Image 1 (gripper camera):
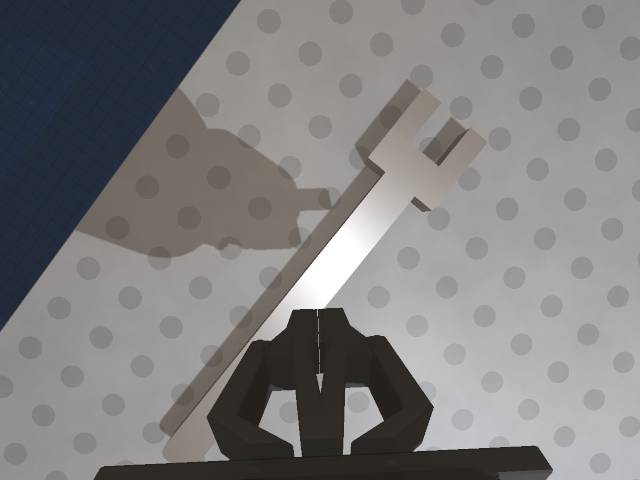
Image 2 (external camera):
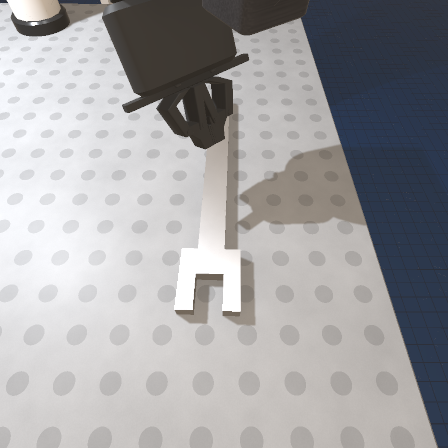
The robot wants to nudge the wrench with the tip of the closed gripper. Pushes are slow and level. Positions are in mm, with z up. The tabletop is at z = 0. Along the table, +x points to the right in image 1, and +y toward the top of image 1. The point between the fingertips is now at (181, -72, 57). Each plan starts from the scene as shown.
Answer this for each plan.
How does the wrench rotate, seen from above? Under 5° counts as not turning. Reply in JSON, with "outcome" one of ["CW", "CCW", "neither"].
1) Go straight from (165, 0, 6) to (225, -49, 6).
{"outcome": "CW"}
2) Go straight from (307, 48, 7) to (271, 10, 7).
{"outcome": "neither"}
